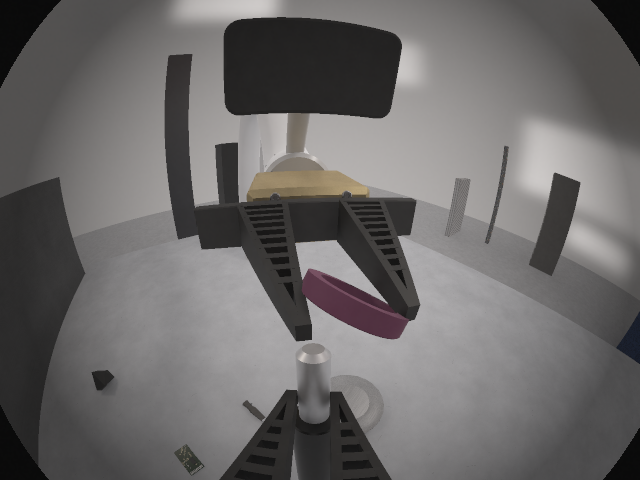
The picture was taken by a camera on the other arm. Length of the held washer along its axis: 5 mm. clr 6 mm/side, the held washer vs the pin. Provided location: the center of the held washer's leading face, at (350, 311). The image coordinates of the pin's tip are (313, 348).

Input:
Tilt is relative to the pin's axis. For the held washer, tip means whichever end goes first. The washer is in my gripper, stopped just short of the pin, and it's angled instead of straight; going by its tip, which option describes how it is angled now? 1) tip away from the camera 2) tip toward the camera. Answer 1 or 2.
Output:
2
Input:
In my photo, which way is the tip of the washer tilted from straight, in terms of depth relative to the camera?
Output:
Toward the camera
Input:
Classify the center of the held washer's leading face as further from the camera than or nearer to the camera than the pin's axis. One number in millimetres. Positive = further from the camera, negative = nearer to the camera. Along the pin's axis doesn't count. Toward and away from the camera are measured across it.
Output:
-2
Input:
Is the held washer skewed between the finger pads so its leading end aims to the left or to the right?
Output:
Left
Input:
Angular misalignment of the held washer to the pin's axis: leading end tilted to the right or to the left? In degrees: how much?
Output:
Left, 26°
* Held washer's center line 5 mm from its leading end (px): (358, 294)
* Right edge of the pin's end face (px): (324, 349)
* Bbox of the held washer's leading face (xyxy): [299, 285, 399, 339]
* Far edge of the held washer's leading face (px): (344, 299)
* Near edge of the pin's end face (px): (312, 354)
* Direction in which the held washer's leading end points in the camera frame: [-0.45, 0.89, -0.03]
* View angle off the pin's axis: 59°
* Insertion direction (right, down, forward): [-0.01, 1.00, 0.09]
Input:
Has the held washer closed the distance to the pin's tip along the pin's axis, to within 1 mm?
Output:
No
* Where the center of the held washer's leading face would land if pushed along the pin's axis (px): (347, 352)
